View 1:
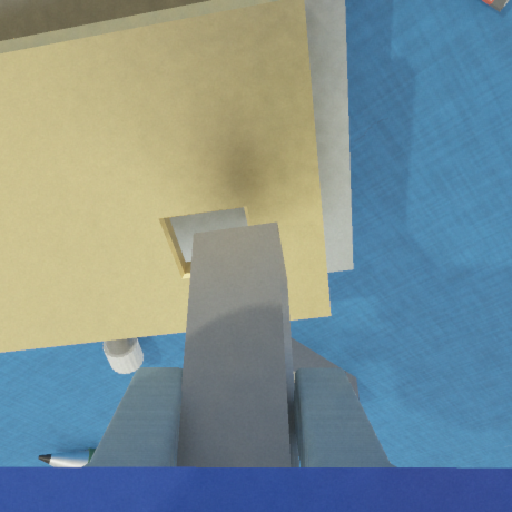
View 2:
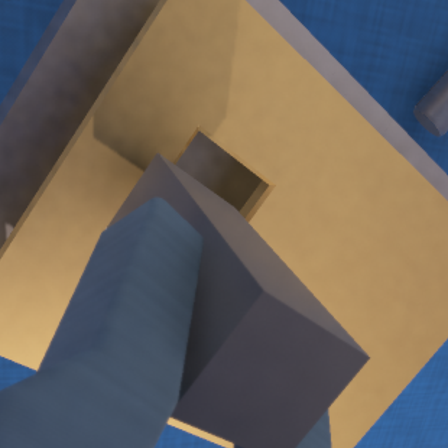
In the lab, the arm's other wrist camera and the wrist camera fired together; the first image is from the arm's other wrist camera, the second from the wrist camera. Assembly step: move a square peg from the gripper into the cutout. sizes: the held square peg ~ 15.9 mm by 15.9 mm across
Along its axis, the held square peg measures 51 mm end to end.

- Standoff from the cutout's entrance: 1.08 cm
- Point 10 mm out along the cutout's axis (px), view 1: (210, 278)
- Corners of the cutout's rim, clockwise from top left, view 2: (200, 131), (270, 186), (218, 257), (145, 210)
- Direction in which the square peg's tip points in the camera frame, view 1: [0.00, -0.80, 0.60]
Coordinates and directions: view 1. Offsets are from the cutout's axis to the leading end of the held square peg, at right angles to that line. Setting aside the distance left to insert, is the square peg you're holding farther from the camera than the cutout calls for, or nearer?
Nearer
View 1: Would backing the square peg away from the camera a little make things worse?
No
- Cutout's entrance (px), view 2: (209, 198)
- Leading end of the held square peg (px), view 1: (242, 257)
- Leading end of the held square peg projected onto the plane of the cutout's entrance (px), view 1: (242, 220)
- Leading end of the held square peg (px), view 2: (170, 220)
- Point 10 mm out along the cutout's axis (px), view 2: (224, 216)
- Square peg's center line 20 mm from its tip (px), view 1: (242, 339)
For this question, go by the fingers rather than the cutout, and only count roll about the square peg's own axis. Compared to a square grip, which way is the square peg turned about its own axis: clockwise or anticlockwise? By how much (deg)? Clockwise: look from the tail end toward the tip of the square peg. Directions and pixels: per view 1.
11° anticlockwise
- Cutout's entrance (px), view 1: (212, 245)
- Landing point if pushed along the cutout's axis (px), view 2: (157, 199)
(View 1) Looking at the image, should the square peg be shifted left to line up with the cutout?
Yes
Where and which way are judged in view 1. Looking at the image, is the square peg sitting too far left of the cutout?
No
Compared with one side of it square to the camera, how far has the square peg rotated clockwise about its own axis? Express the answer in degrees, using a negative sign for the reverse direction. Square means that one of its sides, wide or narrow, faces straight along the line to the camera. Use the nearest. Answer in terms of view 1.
-10
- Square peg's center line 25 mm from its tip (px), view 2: (209, 282)
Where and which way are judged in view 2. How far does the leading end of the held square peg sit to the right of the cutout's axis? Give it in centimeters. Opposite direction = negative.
-0.96
